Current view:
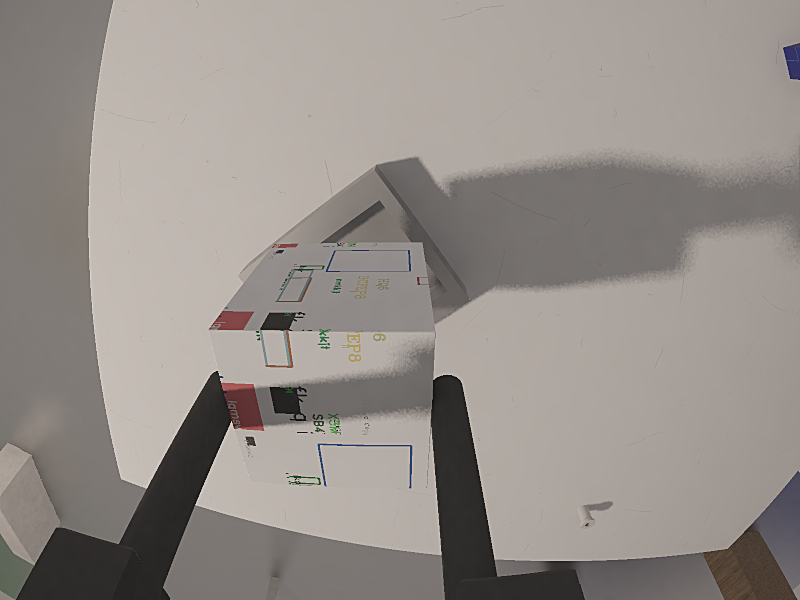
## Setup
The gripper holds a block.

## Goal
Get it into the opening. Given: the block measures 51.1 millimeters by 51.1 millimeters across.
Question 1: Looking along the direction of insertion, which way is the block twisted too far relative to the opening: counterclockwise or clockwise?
clockwise
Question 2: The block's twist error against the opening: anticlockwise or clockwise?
The twist error is clockwise.
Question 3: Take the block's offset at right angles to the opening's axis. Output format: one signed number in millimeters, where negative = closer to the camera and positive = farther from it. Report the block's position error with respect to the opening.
-4
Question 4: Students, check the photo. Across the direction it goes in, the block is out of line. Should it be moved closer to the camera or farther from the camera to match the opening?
Farther
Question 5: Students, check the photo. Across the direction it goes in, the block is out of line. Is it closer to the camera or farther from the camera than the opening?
Closer
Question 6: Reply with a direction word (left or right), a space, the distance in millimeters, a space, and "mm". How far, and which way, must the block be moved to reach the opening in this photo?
right 4 mm
